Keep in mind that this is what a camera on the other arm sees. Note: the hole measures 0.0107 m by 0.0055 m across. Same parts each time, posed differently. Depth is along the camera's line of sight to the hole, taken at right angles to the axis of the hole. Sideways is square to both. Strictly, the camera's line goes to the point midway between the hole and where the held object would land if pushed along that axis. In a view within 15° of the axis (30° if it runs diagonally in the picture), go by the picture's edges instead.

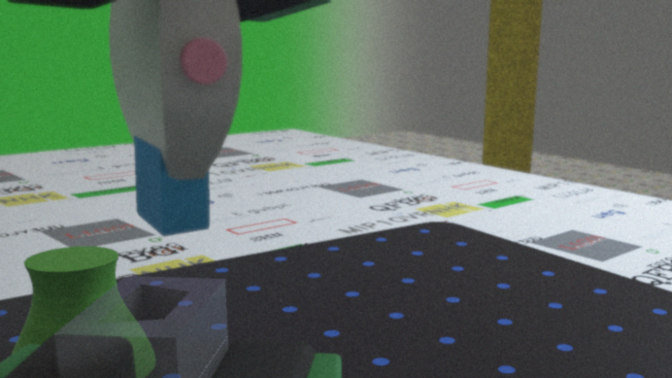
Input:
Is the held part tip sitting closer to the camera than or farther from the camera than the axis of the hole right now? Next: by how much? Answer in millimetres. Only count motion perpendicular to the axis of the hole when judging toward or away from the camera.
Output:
Farther, 6.5 mm
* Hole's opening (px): (148, 303)
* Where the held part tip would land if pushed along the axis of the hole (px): (178, 279)
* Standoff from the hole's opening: 6.0 mm

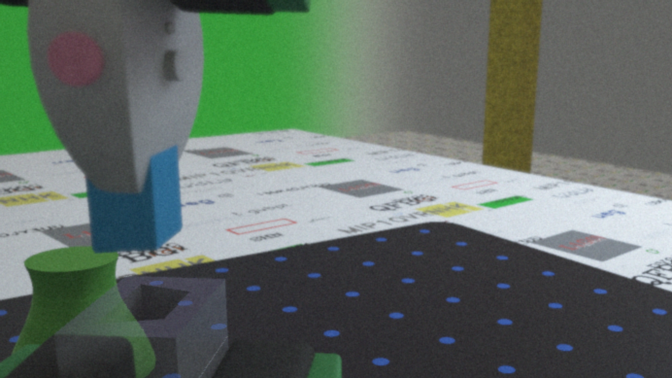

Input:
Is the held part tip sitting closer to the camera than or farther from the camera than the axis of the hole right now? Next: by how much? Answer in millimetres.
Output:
0.0 mm
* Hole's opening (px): (148, 303)
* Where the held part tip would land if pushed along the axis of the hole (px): (148, 303)
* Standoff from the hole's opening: 6.4 mm
